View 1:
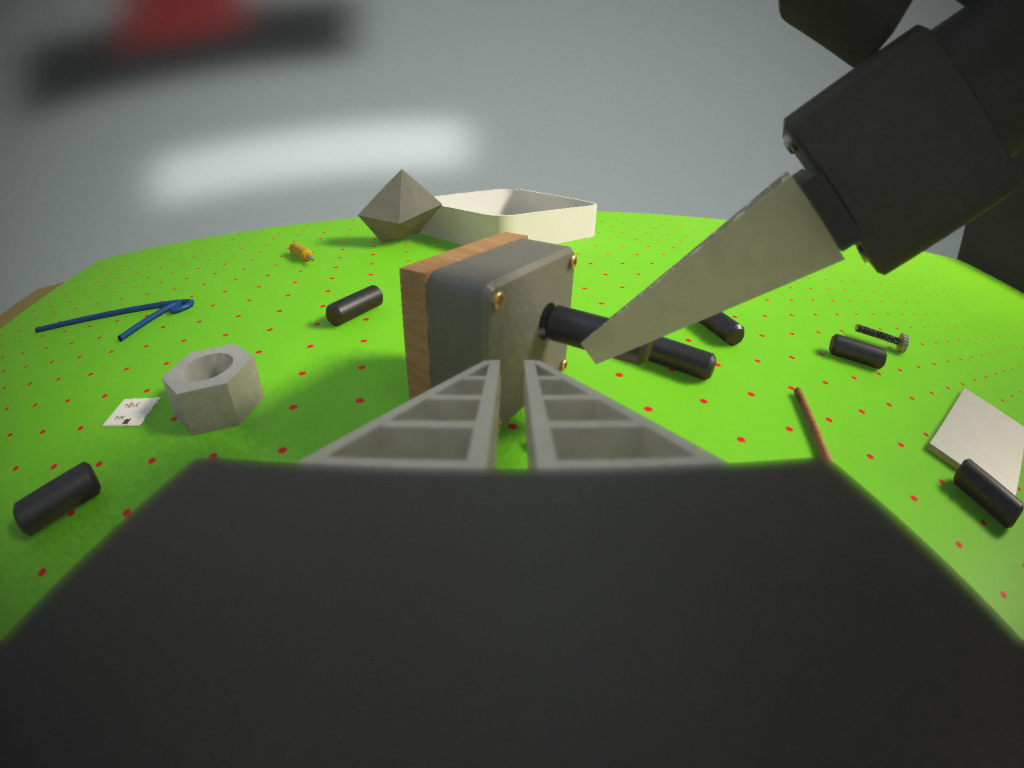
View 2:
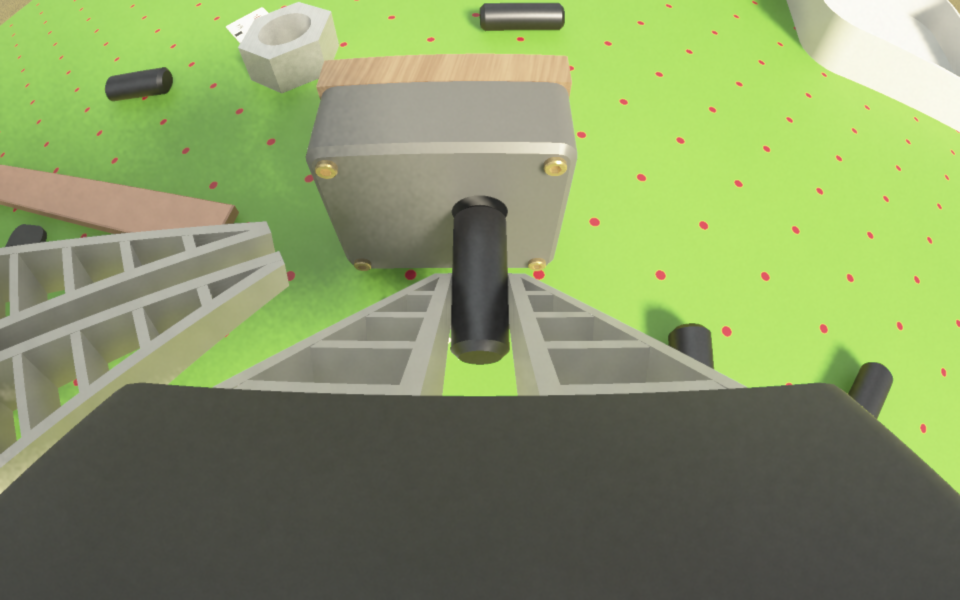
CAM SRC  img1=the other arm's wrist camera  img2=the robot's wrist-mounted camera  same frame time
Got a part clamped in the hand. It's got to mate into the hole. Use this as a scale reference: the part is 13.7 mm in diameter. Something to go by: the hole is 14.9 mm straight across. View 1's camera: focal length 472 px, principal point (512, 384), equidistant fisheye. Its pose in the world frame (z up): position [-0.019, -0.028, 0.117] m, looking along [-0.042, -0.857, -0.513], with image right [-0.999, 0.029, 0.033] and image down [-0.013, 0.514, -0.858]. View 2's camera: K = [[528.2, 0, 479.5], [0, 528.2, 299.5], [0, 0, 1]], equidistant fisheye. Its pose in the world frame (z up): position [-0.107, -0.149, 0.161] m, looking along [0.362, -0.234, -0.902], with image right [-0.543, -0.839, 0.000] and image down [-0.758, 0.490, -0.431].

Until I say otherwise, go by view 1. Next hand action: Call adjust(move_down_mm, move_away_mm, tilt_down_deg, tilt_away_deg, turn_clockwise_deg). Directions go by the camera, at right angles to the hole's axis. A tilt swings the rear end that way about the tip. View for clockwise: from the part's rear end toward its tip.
adjust(0.2, 0.1, 0, 0, 0)
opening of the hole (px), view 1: (547, 321)
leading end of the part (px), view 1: (550, 321)
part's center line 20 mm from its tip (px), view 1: (599, 334)
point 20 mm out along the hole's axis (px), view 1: (596, 334)
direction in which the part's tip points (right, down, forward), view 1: [-0.86, -0.29, 0.43]
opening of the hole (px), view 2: (479, 212)
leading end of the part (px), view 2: (479, 215)
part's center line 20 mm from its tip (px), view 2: (479, 283)
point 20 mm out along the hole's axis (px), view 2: (479, 279)
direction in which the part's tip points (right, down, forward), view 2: [0.00, -0.90, 0.43]
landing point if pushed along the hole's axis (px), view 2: (479, 211)
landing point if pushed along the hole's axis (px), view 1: (547, 320)
